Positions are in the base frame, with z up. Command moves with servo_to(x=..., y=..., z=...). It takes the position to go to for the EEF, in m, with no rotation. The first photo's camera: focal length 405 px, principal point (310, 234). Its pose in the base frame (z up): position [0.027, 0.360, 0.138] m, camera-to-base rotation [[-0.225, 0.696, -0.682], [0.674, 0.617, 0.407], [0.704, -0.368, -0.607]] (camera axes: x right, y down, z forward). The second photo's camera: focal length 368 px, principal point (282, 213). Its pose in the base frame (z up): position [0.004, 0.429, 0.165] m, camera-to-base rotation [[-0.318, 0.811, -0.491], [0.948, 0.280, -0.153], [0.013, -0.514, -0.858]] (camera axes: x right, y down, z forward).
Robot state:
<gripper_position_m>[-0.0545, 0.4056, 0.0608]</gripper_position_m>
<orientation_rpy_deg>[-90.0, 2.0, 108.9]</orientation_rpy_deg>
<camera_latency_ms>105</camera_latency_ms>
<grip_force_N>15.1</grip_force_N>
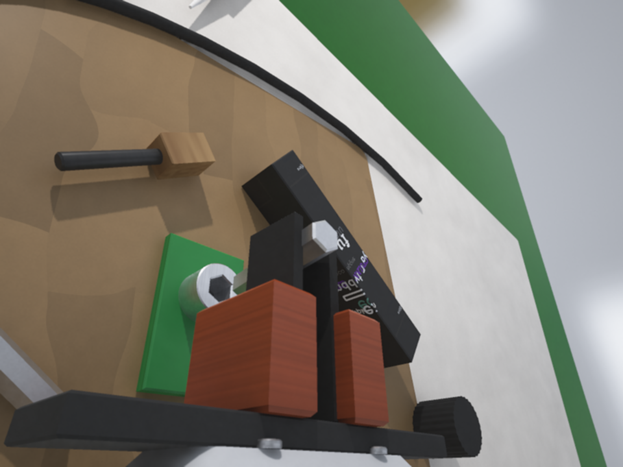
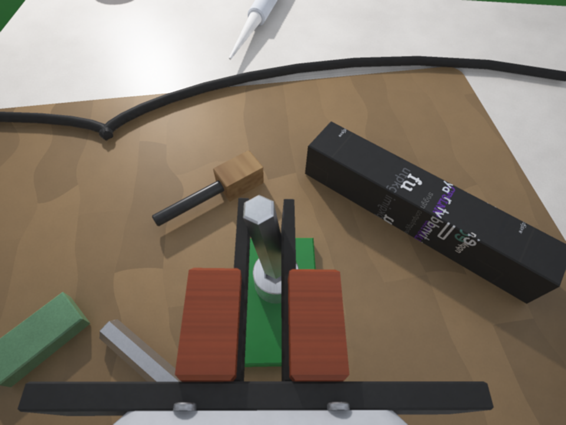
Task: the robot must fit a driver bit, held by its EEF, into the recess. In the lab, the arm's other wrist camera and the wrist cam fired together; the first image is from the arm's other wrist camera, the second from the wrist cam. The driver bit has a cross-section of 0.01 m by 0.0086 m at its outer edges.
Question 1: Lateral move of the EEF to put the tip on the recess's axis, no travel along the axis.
servo_to(x=-0.0582, y=0.4043, z=0.0608)

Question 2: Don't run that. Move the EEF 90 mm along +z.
servo_to(x=-0.0545, y=0.4056, z=0.1508)
